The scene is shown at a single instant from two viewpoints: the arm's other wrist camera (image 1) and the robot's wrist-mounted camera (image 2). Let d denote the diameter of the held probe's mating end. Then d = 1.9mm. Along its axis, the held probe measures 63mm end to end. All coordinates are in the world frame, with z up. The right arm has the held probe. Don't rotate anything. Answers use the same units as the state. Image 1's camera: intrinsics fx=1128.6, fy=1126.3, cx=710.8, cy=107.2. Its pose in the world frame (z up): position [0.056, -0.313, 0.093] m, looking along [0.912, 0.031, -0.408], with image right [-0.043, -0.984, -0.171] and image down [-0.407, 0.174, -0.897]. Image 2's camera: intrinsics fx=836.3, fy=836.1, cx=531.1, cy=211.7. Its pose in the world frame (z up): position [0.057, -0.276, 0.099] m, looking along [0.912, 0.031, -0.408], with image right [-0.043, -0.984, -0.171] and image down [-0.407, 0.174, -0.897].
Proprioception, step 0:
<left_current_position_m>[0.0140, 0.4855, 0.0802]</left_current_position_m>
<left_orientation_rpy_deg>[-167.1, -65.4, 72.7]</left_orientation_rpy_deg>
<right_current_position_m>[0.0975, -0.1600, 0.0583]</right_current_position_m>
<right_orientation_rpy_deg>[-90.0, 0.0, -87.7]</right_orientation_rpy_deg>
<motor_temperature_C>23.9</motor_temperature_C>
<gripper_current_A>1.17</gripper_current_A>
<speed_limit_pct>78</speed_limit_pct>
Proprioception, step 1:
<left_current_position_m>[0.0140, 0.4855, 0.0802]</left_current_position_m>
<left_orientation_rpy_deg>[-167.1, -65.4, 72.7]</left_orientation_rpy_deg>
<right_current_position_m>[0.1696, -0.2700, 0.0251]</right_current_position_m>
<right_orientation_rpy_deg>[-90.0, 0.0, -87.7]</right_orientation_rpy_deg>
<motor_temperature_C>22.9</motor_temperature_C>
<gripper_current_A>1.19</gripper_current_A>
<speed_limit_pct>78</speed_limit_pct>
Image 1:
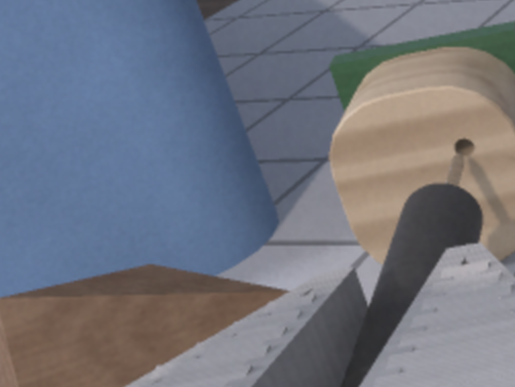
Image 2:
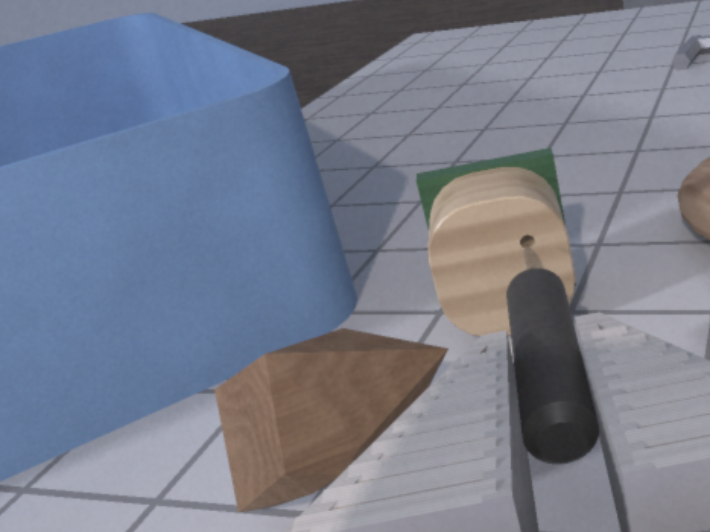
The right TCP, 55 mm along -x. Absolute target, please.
[0.1146, -0.2700, 0.0251]
